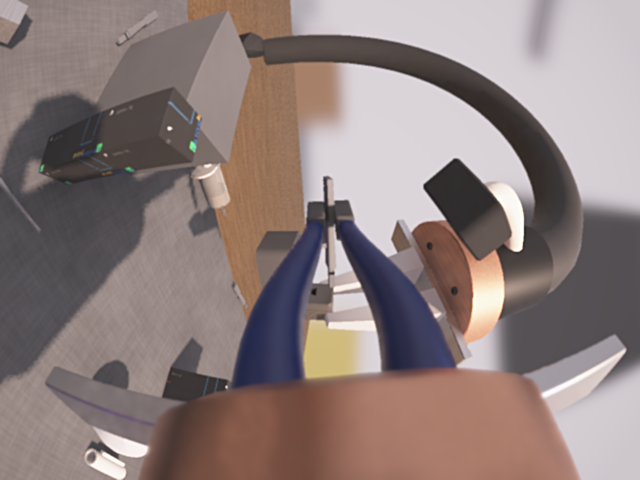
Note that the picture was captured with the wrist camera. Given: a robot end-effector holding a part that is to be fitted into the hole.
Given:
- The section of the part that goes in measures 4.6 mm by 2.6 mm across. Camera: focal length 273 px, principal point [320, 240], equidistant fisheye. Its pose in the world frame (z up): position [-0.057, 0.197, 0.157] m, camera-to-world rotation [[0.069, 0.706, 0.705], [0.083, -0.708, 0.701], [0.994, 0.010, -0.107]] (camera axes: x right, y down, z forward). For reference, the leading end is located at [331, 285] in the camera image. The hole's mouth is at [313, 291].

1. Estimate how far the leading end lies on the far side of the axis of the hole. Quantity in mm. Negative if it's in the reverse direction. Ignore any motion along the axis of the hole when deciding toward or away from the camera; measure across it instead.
0.2
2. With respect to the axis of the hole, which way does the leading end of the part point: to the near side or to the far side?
near side
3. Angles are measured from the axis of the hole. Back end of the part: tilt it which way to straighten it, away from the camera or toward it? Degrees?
Toward the camera, 18°
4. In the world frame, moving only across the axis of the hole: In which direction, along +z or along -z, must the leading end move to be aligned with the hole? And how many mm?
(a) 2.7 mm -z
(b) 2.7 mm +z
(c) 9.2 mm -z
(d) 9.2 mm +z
c
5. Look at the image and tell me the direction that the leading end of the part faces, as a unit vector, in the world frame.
[0.95, -0.30, 0.00]
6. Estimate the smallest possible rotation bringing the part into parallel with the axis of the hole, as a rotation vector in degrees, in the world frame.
[1, 2, 18]
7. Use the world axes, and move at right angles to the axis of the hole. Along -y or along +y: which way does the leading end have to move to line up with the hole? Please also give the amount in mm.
-y, 1.3 mm
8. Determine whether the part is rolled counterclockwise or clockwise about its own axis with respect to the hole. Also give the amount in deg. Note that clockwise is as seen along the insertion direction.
Hard to tell from this view: somewhere between 7° counterclockwise and 39° counterclockwise. A closer look or another angle would help.
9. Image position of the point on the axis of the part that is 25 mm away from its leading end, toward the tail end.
[330, 242]
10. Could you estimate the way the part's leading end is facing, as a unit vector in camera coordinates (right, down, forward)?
[0.04, 0.89, 0.46]
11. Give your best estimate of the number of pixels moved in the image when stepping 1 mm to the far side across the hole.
1.6
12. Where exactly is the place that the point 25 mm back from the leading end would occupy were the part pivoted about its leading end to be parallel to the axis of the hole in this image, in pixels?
[331, 252]
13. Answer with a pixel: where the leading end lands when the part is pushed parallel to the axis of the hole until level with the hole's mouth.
[331, 290]
